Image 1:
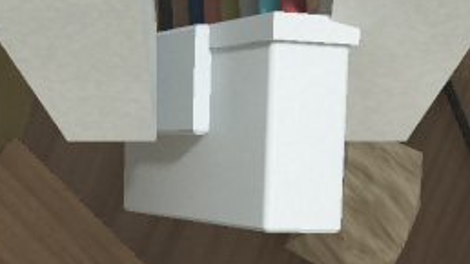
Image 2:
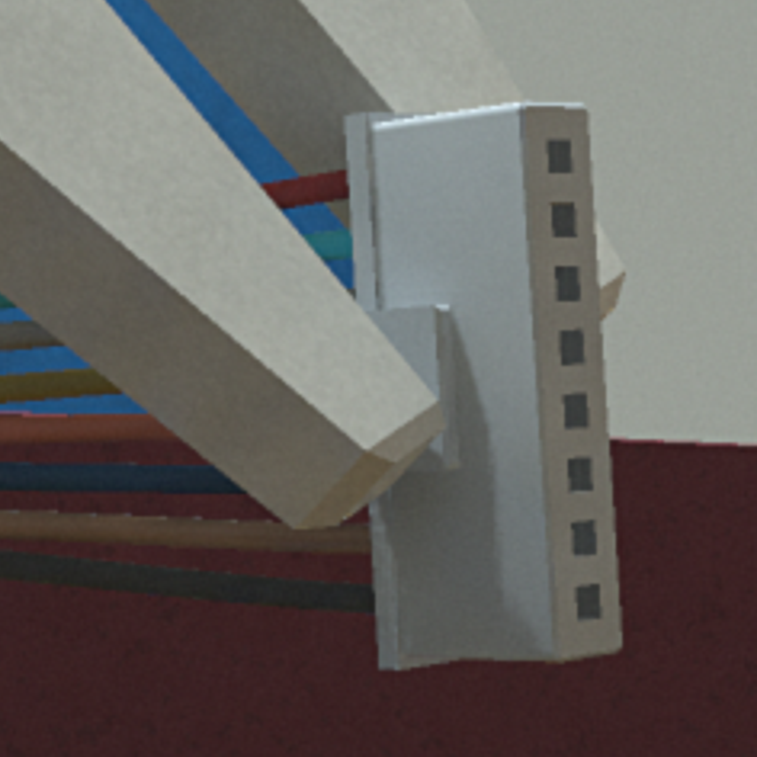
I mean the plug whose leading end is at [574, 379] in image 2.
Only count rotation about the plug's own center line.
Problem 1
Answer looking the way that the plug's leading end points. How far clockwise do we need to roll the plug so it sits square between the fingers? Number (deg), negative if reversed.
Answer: 22
